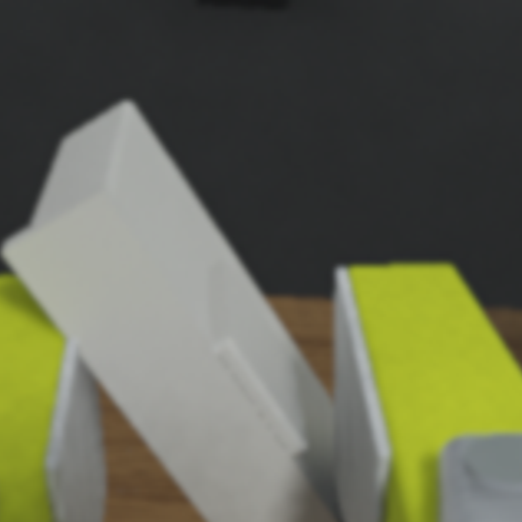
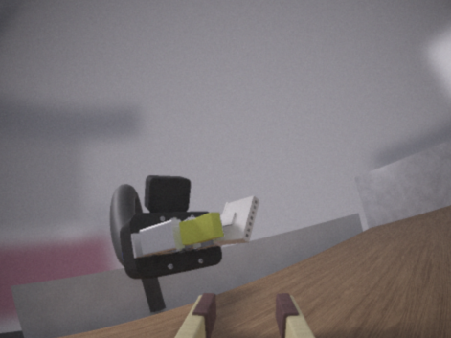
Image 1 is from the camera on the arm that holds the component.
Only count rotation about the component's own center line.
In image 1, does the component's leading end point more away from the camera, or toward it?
Away
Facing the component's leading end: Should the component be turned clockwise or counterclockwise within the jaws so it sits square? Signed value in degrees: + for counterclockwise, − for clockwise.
31
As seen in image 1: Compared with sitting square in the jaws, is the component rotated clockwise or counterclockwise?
Counterclockwise
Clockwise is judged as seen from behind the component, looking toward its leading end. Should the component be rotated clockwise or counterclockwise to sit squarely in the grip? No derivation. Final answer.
Clockwise
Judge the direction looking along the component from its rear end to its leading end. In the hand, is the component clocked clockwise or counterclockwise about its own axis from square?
Counterclockwise
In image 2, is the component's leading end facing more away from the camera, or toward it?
Toward
